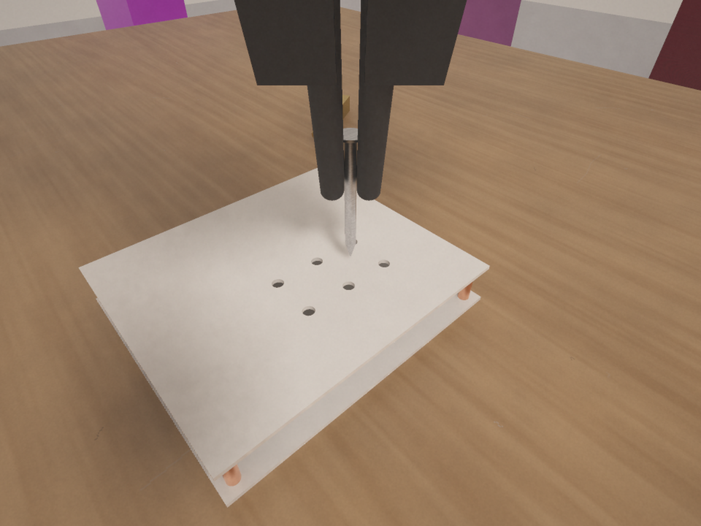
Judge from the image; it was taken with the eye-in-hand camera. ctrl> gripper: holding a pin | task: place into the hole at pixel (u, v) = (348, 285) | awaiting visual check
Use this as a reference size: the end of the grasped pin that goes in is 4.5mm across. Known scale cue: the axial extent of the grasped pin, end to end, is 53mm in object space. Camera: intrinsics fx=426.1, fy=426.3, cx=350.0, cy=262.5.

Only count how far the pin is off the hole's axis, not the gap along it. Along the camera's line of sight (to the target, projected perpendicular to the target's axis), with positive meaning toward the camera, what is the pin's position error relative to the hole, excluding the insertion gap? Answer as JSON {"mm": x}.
{"mm": -15}
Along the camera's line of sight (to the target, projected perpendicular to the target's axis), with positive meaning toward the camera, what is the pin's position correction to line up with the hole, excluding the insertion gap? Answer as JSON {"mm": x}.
{"mm": 15}
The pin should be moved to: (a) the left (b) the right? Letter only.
a
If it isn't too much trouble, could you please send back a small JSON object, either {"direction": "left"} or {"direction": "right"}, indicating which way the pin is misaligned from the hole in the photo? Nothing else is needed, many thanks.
{"direction": "right"}
